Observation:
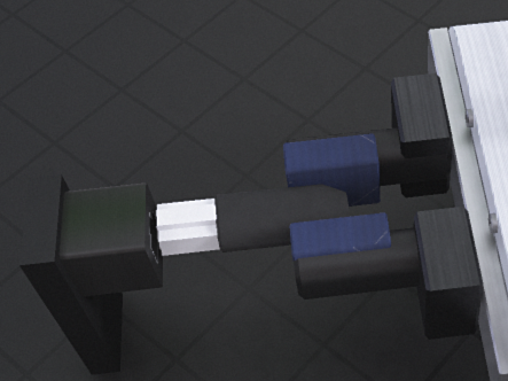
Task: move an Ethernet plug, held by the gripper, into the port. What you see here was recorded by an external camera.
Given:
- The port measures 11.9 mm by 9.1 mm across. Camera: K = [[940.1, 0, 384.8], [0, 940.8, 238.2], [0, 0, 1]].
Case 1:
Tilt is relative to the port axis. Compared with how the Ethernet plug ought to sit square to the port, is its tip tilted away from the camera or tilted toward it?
Toward it
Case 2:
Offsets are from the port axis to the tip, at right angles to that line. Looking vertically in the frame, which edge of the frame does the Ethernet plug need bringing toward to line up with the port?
The bottom edge
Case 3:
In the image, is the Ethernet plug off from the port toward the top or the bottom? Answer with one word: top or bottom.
top
